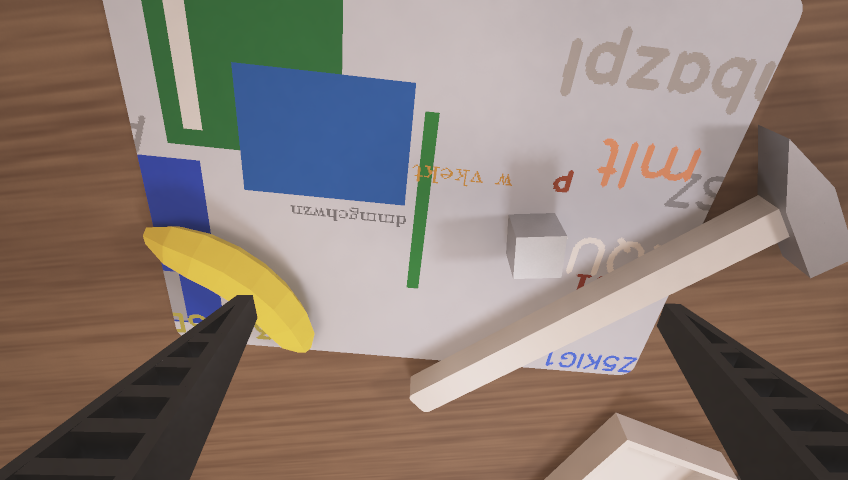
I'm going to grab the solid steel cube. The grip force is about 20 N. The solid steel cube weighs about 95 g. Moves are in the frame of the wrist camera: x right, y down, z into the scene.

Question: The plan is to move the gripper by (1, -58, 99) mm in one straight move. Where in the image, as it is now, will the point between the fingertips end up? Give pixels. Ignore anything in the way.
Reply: (444, 157)

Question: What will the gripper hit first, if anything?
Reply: The table

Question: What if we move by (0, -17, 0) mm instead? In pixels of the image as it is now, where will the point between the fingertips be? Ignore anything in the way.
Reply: (458, 245)
